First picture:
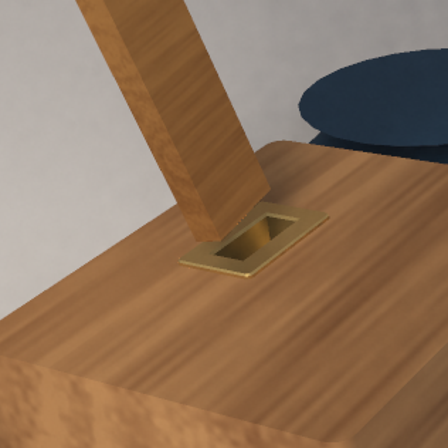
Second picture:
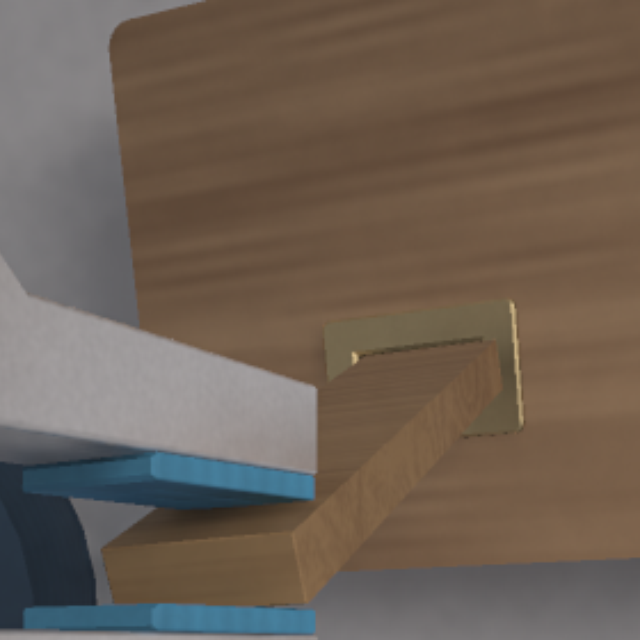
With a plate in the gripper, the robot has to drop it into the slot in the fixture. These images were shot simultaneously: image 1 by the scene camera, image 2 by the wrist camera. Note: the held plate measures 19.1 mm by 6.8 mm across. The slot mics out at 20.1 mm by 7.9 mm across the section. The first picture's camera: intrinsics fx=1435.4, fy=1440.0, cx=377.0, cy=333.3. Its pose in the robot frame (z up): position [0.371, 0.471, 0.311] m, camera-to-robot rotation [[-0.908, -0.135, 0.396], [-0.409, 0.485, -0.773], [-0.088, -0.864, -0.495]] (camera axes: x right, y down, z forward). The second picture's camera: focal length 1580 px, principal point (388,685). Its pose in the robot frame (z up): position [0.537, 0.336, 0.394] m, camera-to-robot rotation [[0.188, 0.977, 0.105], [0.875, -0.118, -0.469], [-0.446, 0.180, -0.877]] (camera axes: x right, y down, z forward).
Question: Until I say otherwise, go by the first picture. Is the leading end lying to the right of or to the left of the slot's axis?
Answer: Left
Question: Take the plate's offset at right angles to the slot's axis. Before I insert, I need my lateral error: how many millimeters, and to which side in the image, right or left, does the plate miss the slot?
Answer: 3.6 mm, left
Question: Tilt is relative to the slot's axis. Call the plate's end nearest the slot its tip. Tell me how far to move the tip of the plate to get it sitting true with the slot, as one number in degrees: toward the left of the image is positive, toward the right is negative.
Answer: 15.8°
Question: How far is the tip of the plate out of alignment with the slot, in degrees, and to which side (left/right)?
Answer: 15.8 degrees, right
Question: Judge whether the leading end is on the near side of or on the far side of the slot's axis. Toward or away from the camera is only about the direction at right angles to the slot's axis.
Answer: Near side
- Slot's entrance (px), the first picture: (254,235)
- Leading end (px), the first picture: (234,215)
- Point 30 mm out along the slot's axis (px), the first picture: (235,101)
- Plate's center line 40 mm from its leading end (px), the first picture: (150,42)
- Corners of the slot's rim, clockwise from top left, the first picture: (211,253), (266,213), (296,219), (242,259)
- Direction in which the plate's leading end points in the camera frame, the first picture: [0.35, 0.80, 0.49]
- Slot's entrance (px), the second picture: (419,375)
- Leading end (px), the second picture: (433,371)
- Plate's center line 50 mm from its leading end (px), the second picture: (328,465)
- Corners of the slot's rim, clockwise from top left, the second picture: (355,355), (480,340), (484,396), (360,408)
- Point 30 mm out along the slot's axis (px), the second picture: (319,377)
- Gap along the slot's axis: 7.2 mm
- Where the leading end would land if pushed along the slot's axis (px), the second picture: (454,371)
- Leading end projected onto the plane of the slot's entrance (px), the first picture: (239,247)
